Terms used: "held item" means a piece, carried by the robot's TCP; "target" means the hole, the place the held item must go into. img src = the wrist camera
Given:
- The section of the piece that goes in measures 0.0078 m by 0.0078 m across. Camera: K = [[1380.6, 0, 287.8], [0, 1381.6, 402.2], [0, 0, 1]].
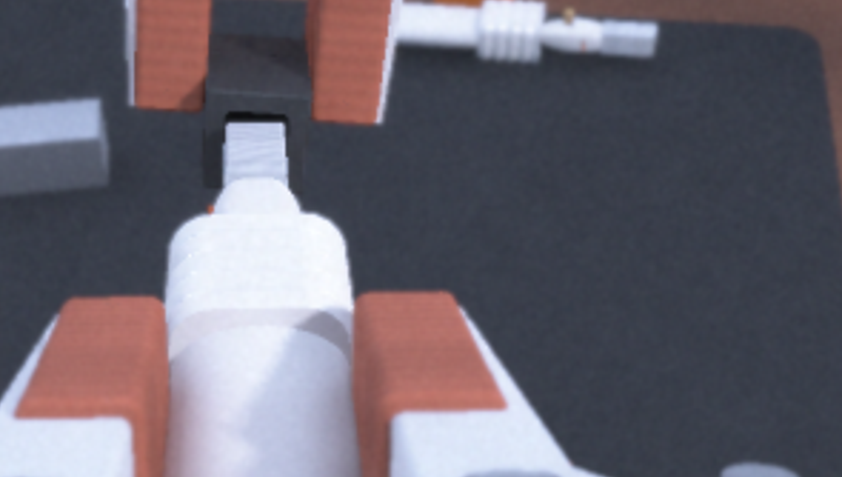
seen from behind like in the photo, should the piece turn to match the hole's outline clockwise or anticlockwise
clockwise
